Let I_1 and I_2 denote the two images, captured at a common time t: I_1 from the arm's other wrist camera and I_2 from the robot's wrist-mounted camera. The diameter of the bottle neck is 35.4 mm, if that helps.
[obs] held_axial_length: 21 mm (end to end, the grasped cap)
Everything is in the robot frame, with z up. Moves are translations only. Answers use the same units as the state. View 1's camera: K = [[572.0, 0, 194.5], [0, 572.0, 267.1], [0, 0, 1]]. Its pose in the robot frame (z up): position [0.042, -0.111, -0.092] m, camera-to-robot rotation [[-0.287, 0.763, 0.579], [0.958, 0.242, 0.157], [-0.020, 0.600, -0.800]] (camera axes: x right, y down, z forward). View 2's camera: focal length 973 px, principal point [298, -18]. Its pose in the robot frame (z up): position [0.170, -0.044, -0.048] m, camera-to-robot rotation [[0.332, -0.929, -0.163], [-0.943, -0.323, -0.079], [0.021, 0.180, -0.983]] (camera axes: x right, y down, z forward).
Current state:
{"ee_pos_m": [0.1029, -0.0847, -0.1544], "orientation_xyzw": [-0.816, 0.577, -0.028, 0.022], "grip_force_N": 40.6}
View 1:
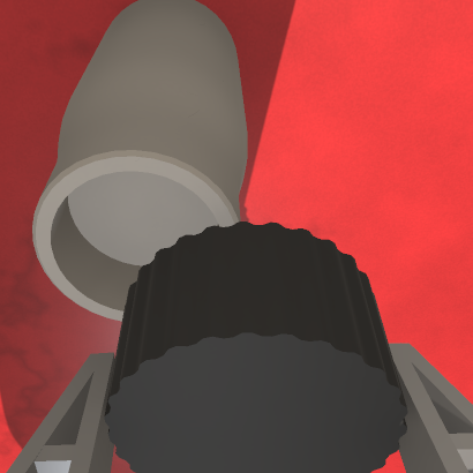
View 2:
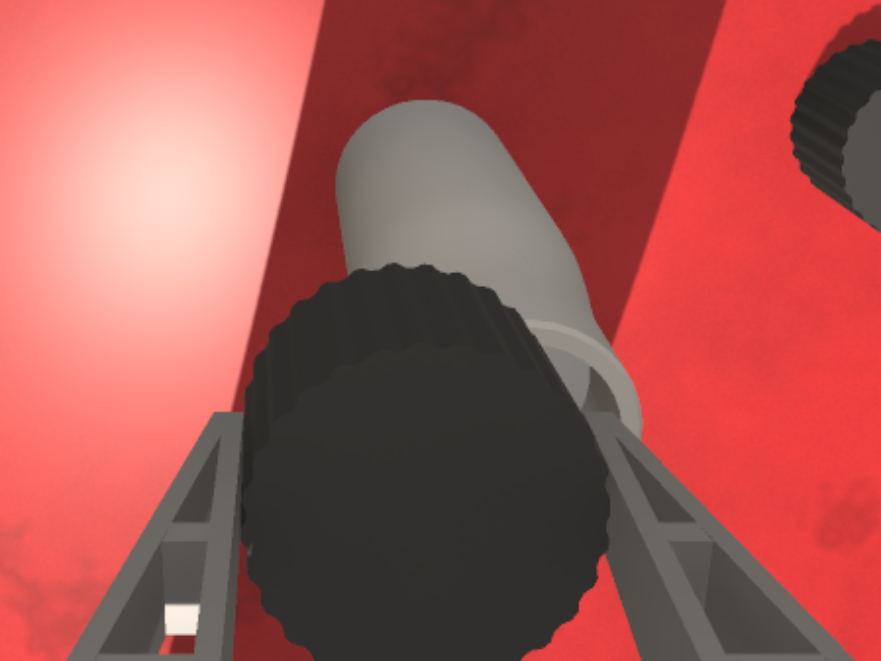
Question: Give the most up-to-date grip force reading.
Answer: 40.6 N
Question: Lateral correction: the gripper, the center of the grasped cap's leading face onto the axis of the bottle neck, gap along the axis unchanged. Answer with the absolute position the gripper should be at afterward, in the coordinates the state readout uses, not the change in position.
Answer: [0.0999, -0.1052, -0.1544]
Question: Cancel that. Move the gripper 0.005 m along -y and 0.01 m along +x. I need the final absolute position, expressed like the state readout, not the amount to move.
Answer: [0.1129, -0.0897, -0.1544]
